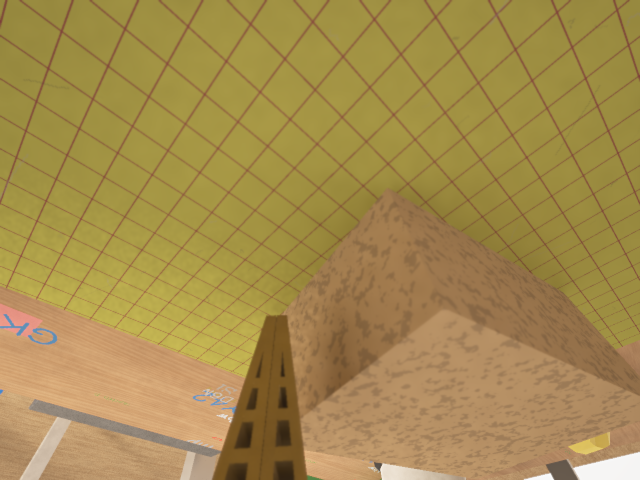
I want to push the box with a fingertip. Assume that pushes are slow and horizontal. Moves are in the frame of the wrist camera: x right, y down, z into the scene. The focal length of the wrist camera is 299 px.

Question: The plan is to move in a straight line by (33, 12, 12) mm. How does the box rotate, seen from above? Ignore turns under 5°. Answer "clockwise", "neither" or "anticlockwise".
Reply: neither

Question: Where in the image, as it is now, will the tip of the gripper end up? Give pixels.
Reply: (356, 347)

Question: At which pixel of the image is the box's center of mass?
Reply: (438, 356)

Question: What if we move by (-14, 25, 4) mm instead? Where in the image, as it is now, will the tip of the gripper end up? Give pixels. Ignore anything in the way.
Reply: (244, 385)

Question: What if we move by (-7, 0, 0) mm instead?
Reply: (261, 326)

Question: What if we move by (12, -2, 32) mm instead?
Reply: (311, 304)

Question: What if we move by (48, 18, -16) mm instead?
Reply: (410, 392)

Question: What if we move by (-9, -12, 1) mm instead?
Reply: (256, 297)

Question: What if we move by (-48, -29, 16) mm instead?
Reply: (177, 252)
